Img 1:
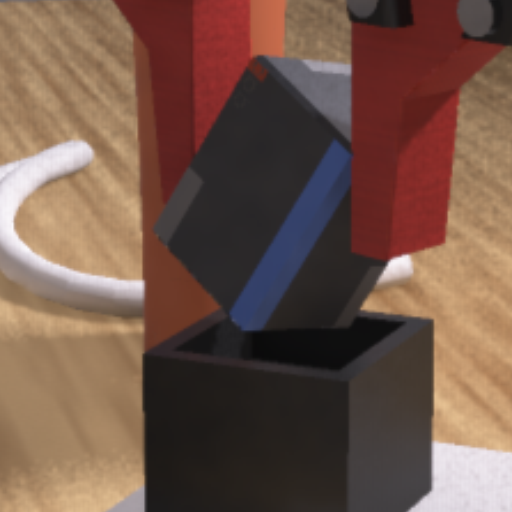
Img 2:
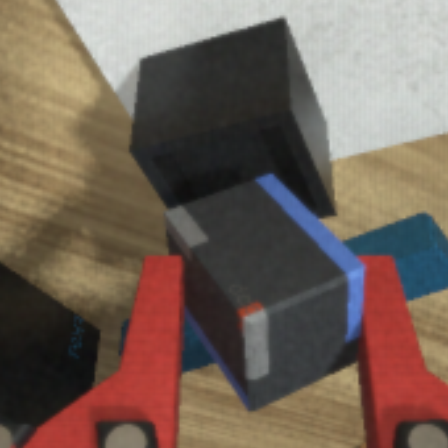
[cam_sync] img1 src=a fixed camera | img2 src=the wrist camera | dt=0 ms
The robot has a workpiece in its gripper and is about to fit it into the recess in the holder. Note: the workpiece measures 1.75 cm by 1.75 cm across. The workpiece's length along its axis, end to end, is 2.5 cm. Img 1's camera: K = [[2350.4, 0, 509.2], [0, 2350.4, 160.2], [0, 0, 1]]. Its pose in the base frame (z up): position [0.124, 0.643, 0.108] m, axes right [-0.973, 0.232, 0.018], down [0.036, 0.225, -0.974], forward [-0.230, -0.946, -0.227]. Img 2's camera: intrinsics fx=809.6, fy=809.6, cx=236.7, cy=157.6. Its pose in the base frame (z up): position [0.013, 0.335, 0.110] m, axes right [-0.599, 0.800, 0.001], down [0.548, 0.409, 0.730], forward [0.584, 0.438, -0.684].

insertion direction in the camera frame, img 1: [-0.02, 0.97, 0.23]
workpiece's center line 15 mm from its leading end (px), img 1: (313, 176)

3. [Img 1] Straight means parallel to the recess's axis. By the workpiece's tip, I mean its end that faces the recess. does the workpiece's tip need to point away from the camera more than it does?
no
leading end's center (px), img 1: (248, 282)
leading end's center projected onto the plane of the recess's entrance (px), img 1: (249, 339)
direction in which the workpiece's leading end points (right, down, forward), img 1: [-0.51, 0.80, 0.33]

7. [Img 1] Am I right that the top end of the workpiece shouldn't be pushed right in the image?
Yes

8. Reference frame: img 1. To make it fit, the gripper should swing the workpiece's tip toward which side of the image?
Right
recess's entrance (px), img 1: (292, 335)

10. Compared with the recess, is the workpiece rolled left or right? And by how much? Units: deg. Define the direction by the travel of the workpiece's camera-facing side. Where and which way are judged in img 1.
20.1° left

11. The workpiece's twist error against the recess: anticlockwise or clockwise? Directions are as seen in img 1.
The twist error is clockwise.
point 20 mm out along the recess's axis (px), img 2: (237, 295)
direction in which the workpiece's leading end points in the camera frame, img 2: [-0.47, -0.49, 0.74]
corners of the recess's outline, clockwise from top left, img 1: (171, 350), (251, 302), (407, 322), (337, 372)
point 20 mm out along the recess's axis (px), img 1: (291, 163)
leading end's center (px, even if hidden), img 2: (220, 236)

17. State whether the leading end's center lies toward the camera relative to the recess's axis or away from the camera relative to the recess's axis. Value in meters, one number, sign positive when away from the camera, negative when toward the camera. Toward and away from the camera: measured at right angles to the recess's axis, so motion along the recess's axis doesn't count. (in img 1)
-0.0011

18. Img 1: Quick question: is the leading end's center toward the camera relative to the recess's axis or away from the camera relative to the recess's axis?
toward
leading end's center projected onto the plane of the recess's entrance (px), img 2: (221, 202)
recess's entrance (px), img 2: (237, 184)

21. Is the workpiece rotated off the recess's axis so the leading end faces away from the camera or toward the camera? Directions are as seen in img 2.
away

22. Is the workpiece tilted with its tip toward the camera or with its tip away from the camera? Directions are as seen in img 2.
It's tilted 13.9° with its tip away from the camera.
